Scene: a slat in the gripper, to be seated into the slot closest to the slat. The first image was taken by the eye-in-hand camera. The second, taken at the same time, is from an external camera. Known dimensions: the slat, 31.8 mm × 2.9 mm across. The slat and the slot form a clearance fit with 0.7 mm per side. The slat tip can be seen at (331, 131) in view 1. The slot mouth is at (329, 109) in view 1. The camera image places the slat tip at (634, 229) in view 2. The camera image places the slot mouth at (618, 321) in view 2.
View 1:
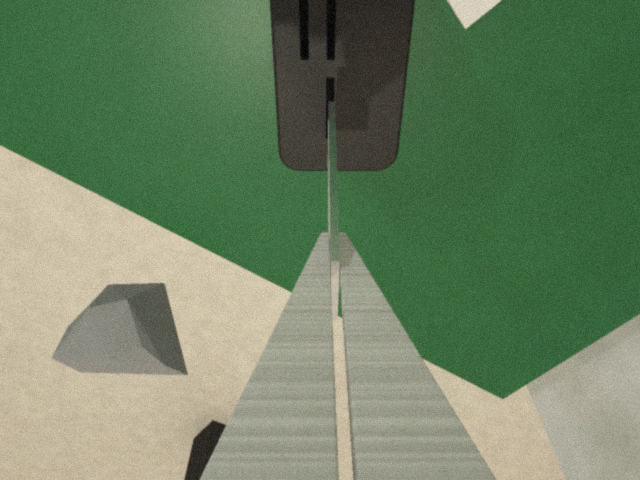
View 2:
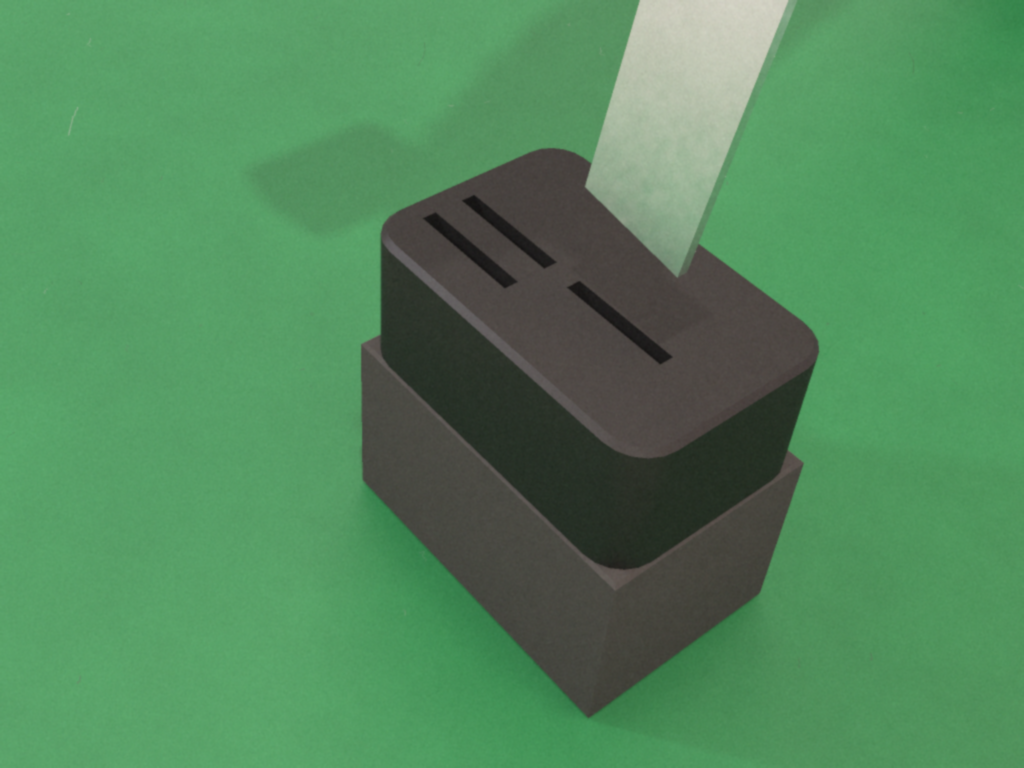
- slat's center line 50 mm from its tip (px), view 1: (332, 201)
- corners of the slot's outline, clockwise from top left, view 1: (326, 77), (334, 77), (333, 138), (325, 138)
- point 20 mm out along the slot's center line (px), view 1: (330, 124)
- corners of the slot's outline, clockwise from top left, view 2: (566, 287), (579, 280), (673, 357), (660, 364)
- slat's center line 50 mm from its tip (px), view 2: (695, 55)
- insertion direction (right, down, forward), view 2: [-0.07, 0.70, 0.71]
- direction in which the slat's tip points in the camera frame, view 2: [-0.17, 0.59, 0.79]
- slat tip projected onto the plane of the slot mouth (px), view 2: (619, 321)
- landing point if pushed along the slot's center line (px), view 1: (330, 109)
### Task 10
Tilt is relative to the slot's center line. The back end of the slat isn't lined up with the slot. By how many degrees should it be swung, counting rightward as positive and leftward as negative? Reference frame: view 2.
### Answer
-7°
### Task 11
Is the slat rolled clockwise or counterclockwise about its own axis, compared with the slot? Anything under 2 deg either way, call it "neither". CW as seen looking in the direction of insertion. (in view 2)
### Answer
neither
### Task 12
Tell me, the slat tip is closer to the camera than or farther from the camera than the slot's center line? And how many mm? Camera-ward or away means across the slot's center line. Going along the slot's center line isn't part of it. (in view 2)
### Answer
farther, 0.1 mm
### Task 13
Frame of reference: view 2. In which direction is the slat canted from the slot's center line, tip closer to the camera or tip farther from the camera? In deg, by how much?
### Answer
farther, 6 deg
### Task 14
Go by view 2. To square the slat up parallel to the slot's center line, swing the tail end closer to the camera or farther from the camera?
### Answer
farther
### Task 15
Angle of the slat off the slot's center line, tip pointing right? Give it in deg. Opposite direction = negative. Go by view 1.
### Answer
1
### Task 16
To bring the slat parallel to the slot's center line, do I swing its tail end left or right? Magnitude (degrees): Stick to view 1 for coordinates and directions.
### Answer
right, 1 deg
